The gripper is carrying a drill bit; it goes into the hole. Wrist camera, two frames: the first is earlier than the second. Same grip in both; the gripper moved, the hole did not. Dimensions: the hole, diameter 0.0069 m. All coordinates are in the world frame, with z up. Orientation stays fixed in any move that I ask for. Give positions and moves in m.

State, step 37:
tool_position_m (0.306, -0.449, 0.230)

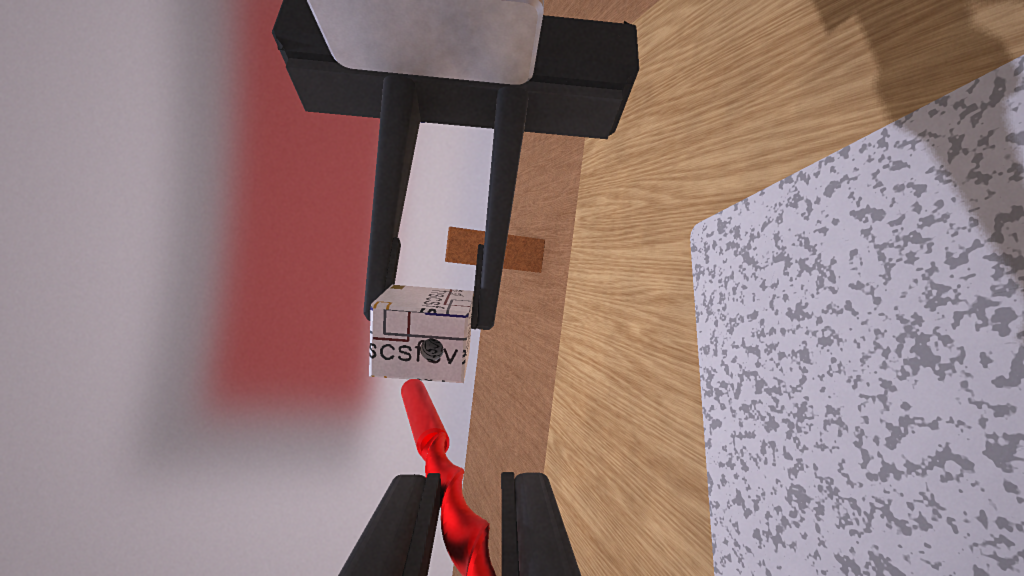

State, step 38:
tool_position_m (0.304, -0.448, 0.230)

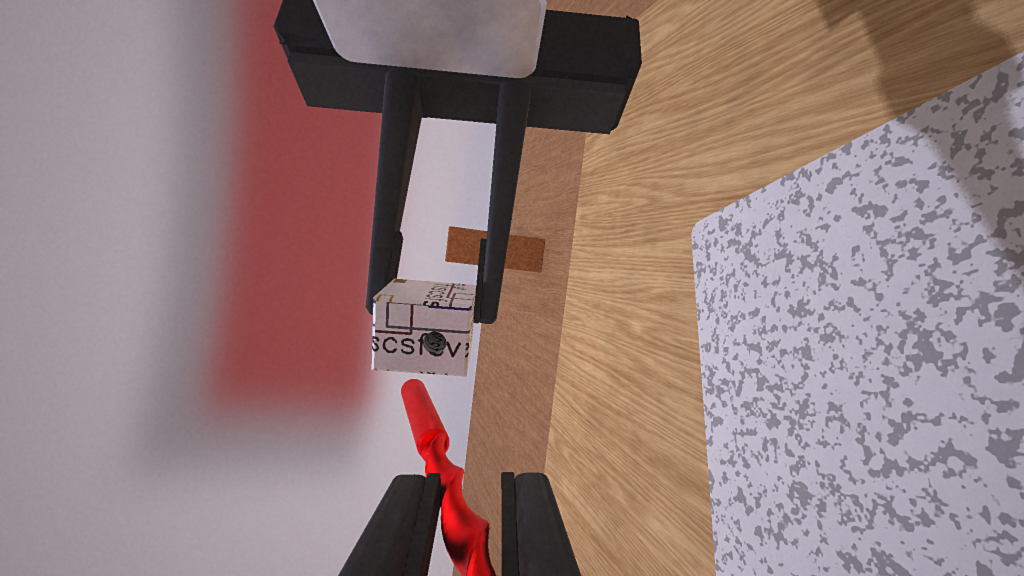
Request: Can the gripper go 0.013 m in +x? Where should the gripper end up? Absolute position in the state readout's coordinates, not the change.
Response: (0.317, -0.448, 0.230)
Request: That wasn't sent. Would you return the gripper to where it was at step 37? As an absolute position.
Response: (0.306, -0.449, 0.230)
